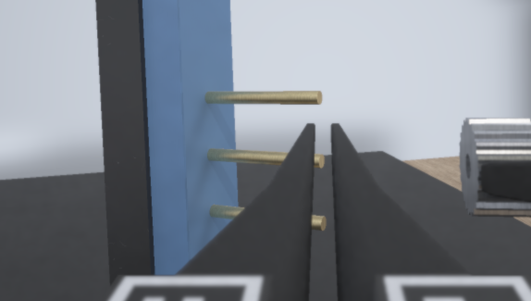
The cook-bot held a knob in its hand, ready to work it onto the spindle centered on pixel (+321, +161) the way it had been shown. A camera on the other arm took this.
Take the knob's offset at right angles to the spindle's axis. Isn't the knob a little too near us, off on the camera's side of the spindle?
Yes
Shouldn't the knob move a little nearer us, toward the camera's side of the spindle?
No
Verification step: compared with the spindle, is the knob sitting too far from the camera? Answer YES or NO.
NO
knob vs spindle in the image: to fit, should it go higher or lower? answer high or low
low
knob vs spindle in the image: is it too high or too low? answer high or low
high
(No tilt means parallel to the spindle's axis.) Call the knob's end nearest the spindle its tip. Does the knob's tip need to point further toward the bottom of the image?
No
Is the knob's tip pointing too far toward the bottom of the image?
Yes
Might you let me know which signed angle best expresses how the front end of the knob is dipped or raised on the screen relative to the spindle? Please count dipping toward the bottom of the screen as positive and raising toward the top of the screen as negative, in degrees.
+3°
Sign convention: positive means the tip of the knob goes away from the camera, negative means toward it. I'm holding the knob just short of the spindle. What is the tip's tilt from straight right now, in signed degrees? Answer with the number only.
-16
